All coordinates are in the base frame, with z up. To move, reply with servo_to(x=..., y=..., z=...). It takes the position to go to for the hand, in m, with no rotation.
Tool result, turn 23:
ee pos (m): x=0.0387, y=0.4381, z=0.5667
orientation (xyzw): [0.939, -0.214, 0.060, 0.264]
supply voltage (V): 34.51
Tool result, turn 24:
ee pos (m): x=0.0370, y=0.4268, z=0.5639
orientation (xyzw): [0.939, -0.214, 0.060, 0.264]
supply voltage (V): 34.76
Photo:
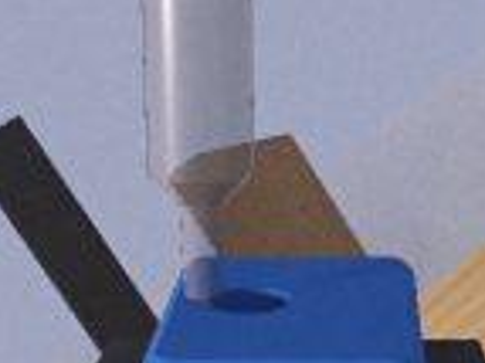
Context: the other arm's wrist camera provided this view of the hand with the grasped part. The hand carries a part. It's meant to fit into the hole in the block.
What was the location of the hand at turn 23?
x=0.0387, y=0.4381, z=0.5667
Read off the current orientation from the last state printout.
[0.939, -0.214, 0.060, 0.264]
